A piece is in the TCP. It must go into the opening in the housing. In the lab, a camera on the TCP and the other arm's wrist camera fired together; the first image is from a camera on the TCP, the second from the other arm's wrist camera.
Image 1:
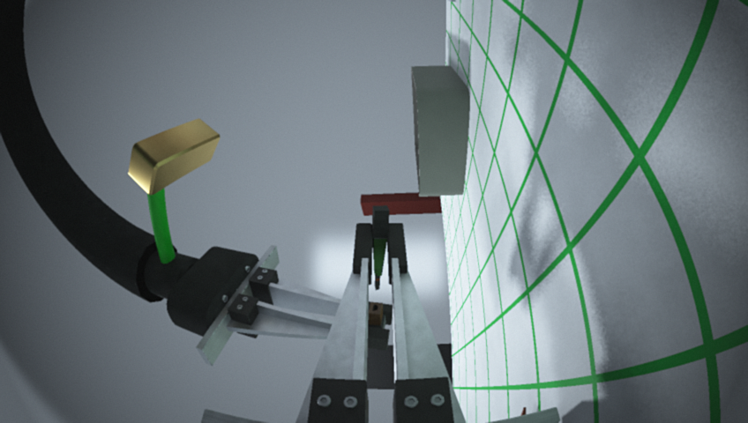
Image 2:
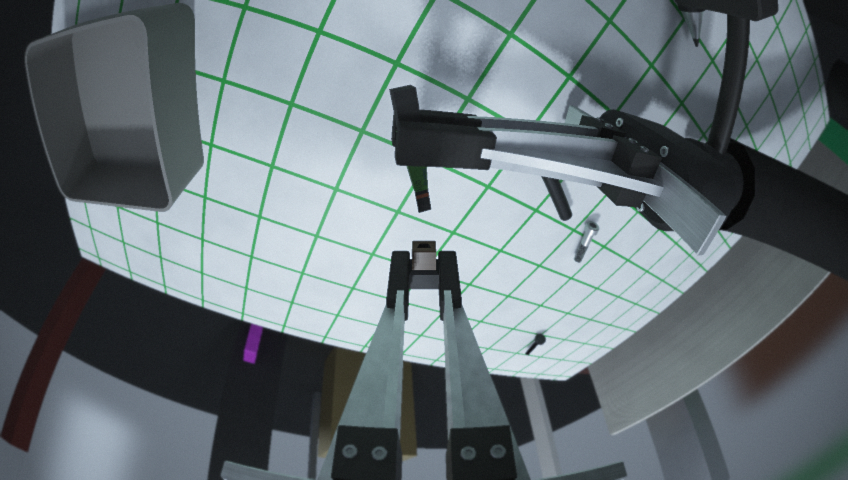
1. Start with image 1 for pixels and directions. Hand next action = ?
Tilt the piece's rear end 4° left and 8° to the near side, pivoting on its tip. Twist it 16° clockwise, as seen from its rear end. Move the piece 2 mm left. Then push it straight in.
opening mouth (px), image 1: (375, 307)
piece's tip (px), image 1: (377, 287)
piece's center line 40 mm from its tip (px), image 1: (380, 225)
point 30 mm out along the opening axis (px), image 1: (373, 271)
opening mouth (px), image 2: (423, 245)
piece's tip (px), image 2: (424, 209)
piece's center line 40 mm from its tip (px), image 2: (407, 114)
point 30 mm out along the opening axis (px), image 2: (423, 185)
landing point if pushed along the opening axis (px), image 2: (424, 243)
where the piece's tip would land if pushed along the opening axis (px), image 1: (378, 308)
